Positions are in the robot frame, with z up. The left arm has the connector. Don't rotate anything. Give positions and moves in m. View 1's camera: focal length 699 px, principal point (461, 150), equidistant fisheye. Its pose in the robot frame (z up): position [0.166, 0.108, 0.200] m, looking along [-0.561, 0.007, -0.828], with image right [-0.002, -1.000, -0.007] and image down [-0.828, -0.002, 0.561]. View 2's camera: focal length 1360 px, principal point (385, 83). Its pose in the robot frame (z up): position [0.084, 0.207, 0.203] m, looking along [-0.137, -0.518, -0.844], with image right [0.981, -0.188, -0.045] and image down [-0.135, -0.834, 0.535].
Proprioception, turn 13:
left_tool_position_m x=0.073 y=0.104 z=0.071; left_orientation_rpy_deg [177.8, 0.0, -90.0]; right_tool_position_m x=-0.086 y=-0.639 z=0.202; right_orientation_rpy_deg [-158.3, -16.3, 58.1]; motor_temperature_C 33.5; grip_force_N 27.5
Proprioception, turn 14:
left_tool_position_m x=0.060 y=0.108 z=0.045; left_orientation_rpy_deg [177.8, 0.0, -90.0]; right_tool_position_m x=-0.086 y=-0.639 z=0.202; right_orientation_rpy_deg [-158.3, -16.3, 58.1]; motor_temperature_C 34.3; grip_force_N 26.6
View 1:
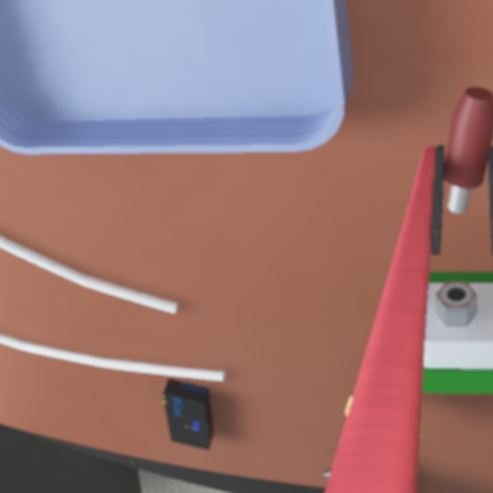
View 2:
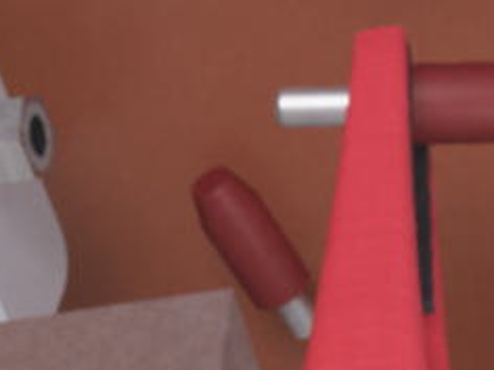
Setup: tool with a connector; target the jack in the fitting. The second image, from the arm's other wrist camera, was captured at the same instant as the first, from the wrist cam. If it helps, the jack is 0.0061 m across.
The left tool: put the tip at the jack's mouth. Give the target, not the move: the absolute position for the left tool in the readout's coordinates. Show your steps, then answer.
Now at x=0.060 y=0.108 z=0.045
Move by x=-0.034 y=0.000 z=0.000
x: 0.060 - 0.034 = 0.026
y: 0.108 + 0.000 = 0.108
z: 0.045 + 0.000 = 0.045
Answer: x=0.026 y=0.108 z=0.045
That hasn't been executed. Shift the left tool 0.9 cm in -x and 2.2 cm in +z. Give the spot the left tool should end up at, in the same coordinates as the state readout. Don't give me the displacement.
x=0.051 y=0.108 z=0.067
